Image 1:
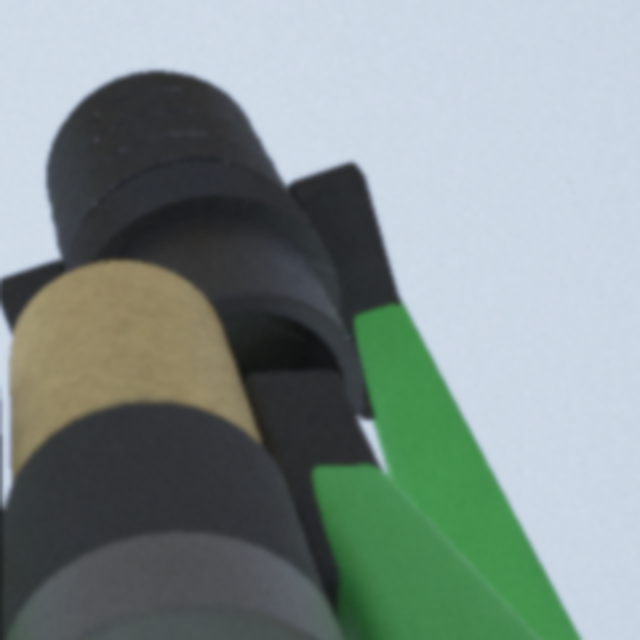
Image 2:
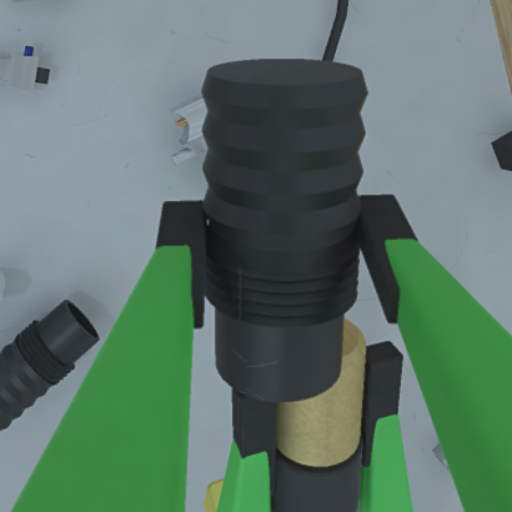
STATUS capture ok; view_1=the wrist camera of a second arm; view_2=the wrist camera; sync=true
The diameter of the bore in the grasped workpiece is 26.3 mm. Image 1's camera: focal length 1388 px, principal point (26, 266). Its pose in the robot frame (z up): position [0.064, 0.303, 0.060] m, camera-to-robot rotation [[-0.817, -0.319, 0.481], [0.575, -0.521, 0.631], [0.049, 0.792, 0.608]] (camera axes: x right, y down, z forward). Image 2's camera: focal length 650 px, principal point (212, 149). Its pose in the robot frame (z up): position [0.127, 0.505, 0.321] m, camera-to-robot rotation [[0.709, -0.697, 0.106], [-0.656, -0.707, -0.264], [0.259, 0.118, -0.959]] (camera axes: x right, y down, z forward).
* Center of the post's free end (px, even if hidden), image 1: (115, 353)
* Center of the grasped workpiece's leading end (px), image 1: (237, 404)
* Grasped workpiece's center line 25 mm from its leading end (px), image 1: (200, 303)
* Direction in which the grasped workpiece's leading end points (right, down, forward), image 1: [0.07, 0.47, -0.88]
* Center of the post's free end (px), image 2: (317, 333)
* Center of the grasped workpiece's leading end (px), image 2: (277, 361)
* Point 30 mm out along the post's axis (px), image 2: (321, 234)
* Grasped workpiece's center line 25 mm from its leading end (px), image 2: (279, 270)
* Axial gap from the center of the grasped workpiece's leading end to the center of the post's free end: 2 mm
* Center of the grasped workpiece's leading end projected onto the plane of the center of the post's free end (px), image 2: (277, 366)
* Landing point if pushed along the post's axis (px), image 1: (240, 410)

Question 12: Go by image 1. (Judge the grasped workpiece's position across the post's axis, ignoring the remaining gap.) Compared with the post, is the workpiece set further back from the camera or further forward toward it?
Further back

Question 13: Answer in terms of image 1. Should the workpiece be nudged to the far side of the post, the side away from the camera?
No

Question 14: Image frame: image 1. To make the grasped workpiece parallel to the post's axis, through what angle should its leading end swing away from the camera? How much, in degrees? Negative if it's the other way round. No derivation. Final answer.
-5

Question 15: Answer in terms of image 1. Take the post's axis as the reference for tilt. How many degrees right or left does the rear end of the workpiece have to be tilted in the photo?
2° right.
